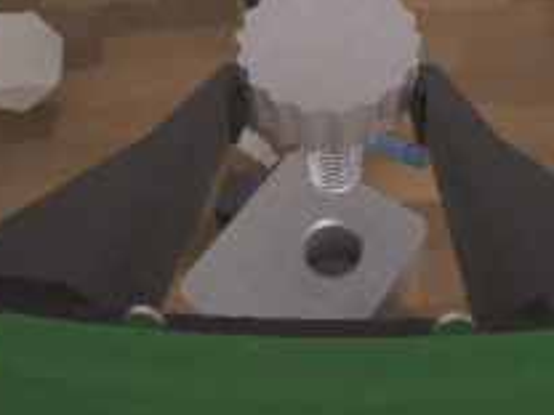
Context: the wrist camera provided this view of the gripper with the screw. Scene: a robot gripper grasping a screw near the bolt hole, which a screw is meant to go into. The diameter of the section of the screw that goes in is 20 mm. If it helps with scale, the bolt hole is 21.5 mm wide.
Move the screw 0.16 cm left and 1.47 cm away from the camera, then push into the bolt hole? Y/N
No. That move goes the wrong way. Move the screw 0.16 cm left and 1.47 cm towards the camera. Then guide it straight in.
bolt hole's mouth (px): [332, 248]
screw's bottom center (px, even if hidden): [333, 169]
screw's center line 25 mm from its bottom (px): [331, 128]
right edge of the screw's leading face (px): [359, 167]
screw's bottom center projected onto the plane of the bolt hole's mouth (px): [334, 213]
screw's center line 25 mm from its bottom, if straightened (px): [331, 128]
